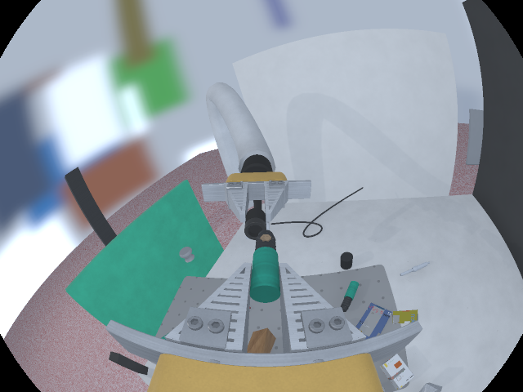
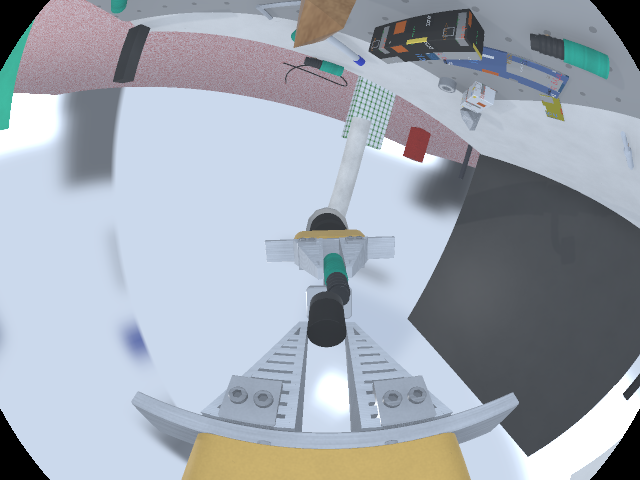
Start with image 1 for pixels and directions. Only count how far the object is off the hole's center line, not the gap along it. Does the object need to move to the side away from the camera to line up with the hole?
Yes

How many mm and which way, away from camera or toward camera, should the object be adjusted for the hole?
2.9 mm away from the camera.

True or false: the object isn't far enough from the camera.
True

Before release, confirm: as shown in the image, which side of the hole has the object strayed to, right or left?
Right

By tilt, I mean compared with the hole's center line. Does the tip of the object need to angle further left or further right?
Further left

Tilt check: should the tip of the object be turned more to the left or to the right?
left

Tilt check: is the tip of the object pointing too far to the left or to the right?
right
